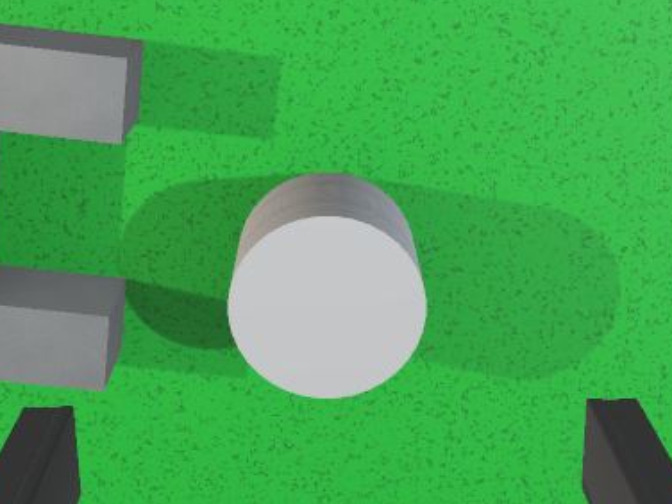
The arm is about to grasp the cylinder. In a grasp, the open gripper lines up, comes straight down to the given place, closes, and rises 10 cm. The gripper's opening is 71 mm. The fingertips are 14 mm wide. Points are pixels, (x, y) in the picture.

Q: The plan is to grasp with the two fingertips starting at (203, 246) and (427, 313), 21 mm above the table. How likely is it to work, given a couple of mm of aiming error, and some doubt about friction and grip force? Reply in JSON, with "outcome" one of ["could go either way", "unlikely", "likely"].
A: {"outcome": "likely"}
